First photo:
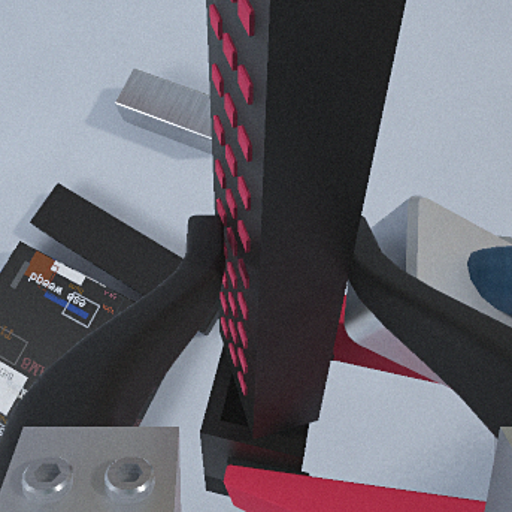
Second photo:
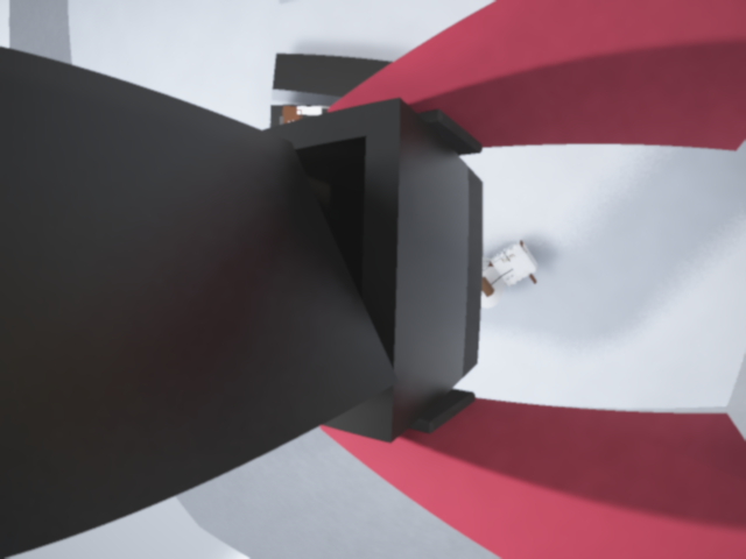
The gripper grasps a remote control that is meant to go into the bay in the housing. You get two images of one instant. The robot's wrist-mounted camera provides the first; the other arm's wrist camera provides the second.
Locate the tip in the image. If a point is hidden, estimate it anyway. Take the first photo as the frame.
[266, 375]
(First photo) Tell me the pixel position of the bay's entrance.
[266, 372]
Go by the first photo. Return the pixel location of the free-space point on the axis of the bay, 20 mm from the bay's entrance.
[269, 336]
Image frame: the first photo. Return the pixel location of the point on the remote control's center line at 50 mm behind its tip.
[273, 272]
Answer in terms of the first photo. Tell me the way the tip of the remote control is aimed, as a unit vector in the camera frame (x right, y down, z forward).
[0.03, 0.68, 0.74]
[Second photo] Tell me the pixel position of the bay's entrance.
[300, 267]
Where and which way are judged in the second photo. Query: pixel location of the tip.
[291, 284]
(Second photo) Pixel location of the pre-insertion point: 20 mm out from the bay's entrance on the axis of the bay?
[166, 265]
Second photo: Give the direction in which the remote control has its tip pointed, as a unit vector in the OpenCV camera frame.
[0.48, -0.01, 0.88]
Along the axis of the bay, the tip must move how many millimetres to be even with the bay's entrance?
2 mm
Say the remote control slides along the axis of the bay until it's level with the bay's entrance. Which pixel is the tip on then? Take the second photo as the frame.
[301, 284]
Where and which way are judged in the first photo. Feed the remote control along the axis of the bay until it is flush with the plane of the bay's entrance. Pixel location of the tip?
[266, 379]
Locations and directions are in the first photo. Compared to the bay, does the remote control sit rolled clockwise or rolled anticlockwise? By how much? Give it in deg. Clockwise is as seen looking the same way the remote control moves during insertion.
Anticlockwise, 29.5°
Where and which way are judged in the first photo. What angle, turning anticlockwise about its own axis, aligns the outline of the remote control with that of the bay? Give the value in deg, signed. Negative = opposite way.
-29.5
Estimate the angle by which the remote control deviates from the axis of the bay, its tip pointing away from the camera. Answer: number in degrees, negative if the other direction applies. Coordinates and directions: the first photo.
0.0
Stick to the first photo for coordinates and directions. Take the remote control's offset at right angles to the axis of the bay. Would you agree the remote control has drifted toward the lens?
Yes
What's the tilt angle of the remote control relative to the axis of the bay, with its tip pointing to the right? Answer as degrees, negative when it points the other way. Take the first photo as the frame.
0.0
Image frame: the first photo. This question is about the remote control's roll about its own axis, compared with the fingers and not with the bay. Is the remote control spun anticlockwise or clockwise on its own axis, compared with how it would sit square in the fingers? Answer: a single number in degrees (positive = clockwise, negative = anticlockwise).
-15.1
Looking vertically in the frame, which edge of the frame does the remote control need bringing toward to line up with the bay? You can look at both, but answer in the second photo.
The top edge
